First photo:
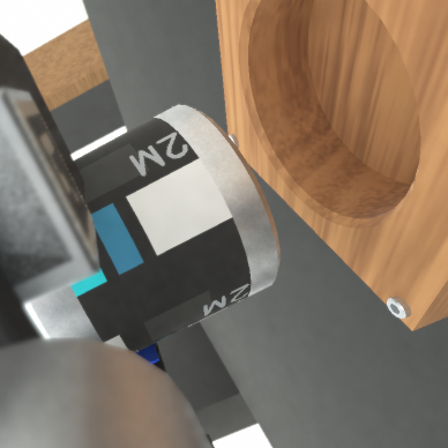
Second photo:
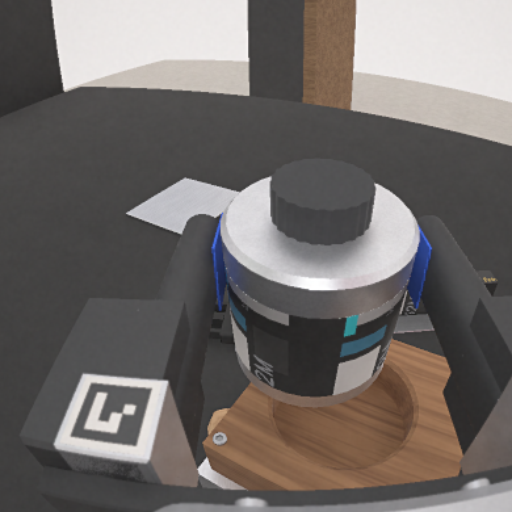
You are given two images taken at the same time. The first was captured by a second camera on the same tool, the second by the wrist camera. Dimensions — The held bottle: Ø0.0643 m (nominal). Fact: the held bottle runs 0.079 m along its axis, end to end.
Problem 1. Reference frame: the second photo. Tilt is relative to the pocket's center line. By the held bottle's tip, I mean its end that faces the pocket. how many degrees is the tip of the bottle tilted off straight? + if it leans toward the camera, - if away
-4°
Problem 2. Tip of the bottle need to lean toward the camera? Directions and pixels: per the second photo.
Yes
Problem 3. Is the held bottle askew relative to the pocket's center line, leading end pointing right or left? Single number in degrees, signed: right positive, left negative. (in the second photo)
-1
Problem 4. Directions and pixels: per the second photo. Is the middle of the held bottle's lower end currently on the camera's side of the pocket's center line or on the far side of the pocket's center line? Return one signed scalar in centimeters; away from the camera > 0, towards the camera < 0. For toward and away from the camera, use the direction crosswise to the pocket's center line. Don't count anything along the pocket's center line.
1.06
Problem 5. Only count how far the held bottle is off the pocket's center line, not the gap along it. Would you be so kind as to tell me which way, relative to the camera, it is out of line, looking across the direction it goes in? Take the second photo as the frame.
Away from the camera
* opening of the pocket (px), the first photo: (307, 112)
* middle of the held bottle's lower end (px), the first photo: (219, 197)
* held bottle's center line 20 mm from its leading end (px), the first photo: (164, 225)
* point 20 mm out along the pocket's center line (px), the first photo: (237, 147)
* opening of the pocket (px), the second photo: (344, 401)
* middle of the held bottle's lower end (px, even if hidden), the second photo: (311, 344)
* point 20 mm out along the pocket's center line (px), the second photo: (350, 375)
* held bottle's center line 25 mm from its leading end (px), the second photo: (314, 304)
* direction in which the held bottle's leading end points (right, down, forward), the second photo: [0.00, 0.78, 0.63]
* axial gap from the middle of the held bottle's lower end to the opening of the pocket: 2.51 cm
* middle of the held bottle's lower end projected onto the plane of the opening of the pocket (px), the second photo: (308, 378)
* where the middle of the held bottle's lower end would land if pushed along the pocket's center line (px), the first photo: (293, 160)
